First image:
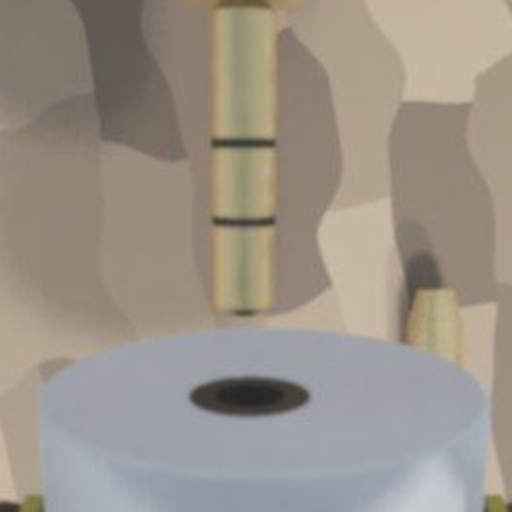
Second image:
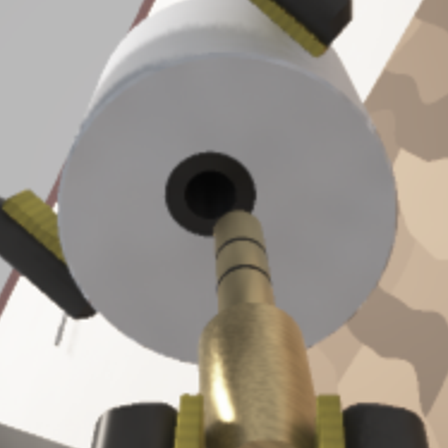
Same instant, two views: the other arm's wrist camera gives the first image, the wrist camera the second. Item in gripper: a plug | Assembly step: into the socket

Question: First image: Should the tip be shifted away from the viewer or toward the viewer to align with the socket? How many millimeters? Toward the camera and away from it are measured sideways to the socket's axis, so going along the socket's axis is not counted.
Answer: Toward, 4.1 mm
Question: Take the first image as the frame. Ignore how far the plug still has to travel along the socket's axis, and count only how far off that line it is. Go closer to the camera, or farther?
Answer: Closer.
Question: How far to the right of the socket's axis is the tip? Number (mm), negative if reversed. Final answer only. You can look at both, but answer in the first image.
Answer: -0.6
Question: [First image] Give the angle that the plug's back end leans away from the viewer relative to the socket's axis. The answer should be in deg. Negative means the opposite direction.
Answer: 2
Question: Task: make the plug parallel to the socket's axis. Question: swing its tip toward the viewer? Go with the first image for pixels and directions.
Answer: No
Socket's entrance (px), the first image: x=249, y=395
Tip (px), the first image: x=243, y=312
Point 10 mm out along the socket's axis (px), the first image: x=249, y=299
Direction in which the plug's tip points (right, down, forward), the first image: [-0.01, 0.97, 0.24]
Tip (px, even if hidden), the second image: x=238, y=230
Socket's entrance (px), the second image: x=210, y=194
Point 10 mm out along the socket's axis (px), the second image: x=210, y=222
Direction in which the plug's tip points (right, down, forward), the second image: [-0.06, -0.40, 0.91]
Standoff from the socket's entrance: 7.7 mm
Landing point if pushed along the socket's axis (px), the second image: x=236, y=209
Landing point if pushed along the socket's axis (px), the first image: x=243, y=382
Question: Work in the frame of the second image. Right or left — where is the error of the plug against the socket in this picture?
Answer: Right
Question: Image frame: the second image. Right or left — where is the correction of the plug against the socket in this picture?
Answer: Left
